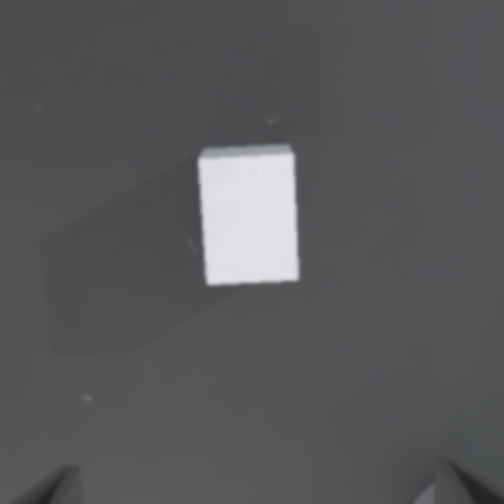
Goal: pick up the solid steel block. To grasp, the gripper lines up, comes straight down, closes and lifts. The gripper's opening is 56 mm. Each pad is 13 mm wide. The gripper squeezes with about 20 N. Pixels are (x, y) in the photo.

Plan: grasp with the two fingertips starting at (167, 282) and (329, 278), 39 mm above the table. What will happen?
The fingers miss it, and close on air.
